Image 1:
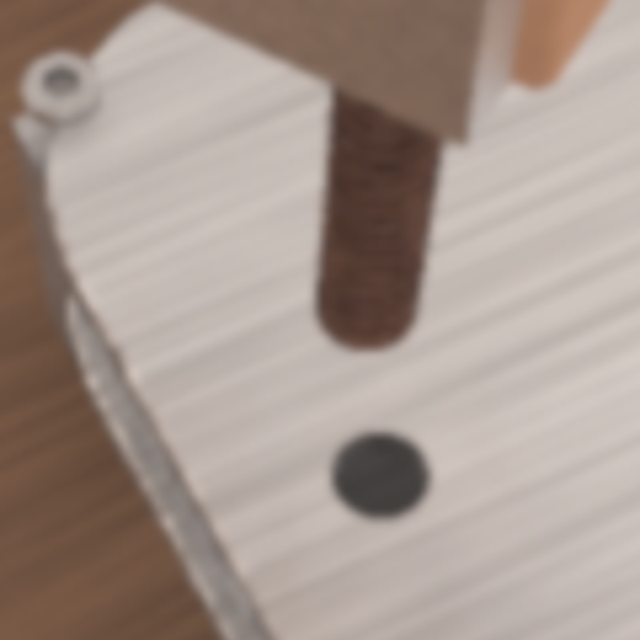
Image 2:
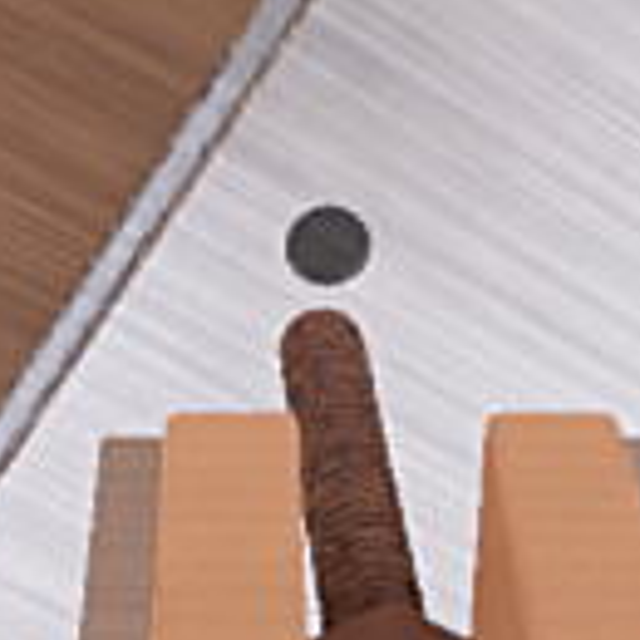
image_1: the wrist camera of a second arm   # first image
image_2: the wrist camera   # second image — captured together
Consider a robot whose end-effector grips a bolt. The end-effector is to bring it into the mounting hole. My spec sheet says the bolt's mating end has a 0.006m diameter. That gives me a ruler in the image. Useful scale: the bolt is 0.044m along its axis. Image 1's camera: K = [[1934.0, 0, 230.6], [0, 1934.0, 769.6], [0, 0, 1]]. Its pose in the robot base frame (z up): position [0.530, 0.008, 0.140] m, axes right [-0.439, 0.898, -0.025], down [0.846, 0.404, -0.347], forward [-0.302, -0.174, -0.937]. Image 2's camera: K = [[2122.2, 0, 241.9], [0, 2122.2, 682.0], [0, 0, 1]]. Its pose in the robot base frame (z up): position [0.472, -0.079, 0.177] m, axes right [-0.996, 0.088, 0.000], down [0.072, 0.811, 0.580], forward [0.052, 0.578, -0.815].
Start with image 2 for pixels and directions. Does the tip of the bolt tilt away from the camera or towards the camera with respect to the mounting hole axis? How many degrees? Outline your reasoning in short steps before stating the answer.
If it were straight, the bolt would be seen about 27° from end-on
It's seen about 27° from end-on
Its tail end leans 27 - 27 = 0°
Answer: 0°
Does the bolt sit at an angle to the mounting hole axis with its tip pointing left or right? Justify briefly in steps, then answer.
Tip at (321, 345)
30 mm back along its center line: (366, 587)
If it were straight, that would be at (337, 586)
The difference has a component of 29.6 px right
At about 17.88 px/mm, that's 29.6 / 17.88 = 1.7 mm
Its tail end leans asin(1.7 / 30) = 3° that way, so its tip points left
Answer: Left
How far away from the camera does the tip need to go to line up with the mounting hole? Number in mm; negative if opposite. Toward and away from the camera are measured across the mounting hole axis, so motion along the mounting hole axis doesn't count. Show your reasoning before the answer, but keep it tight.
Image 2: tip at (321, 345), mounting hole at (328, 246)
Image 1: tip at (365, 312), mounting hole at (380, 475)
Let g be the gap along the axis, d the offset away from image 2's camera, and s the offset to the right in image 2
s ≈ -1.0 mm
In image 2 it looks 6.5 mm out along the axis: 0.41 g + 0.91 d + 0.01 s = 6.5
In image 1 it looks 8.9 mm out along the axis: 0.49 g - 0.29 d + 0.82 s = 8.9
Solving: g = 19.0 mm, d = -1.4 mm
Answer: 1.4
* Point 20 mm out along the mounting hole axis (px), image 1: (397, 299)
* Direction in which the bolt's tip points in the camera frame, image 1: [-0.01, 0.39, 0.92]
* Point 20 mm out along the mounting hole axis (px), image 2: (337, 368)
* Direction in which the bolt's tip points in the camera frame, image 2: [-0.06, -0.58, 0.81]
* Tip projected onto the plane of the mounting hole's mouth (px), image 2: (313, 229)
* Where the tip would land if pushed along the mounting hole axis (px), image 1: (354, 479)
